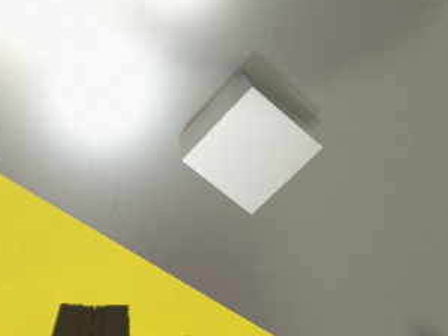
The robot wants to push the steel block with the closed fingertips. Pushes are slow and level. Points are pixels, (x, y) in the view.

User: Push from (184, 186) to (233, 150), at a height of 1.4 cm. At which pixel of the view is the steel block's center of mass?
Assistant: (246, 142)

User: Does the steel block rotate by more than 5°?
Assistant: No.
